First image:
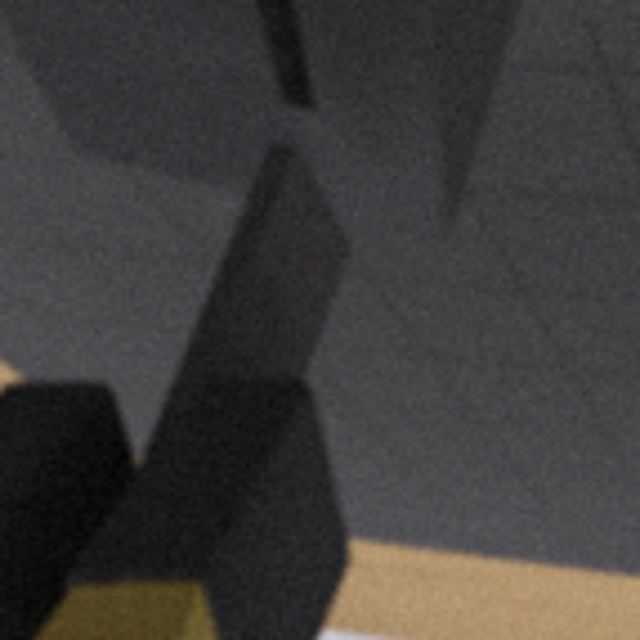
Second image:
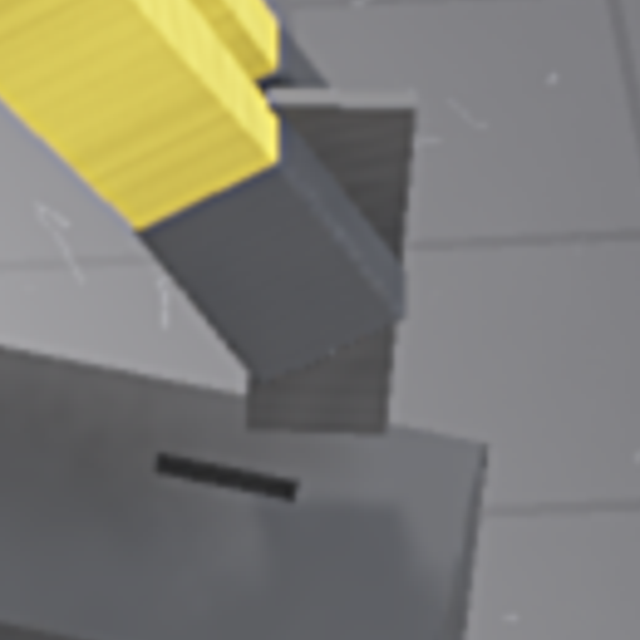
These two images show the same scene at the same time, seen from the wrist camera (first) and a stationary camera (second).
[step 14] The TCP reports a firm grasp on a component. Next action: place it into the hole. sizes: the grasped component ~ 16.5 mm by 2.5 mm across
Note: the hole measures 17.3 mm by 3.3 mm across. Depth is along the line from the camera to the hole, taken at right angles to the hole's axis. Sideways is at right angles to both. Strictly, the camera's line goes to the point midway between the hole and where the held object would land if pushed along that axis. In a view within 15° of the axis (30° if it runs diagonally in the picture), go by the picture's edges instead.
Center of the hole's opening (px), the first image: (286, 50)
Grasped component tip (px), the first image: (314, 195)
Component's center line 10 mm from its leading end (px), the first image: (279, 287)
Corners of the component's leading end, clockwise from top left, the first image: (270, 140), (297, 144), (353, 244), (330, 240)
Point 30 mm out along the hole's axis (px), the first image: (173, 347)
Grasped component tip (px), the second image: (315, 425)
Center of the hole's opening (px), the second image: (225, 476)
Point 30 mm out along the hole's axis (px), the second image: (236, 313)
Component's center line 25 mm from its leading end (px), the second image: (325, 292)
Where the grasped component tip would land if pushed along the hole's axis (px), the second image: (311, 469)
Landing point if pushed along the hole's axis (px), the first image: (340, 123)

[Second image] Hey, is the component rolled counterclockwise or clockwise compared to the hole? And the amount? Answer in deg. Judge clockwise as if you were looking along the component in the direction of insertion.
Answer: 11.8° counterclockwise

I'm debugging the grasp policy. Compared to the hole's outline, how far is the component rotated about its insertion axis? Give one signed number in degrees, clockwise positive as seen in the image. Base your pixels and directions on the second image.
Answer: -11.8°

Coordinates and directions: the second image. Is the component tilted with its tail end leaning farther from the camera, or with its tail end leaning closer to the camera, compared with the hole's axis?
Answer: Closer

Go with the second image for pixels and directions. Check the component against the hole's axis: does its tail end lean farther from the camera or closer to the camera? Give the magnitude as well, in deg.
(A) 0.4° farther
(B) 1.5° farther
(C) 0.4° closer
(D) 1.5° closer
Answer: D

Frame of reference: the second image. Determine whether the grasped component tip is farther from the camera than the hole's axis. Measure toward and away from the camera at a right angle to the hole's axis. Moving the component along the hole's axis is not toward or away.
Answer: Yes

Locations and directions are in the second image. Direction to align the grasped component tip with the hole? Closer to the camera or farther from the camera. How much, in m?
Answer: 0.0022 m closer

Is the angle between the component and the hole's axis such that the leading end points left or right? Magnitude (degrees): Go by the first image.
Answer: 1.5° right
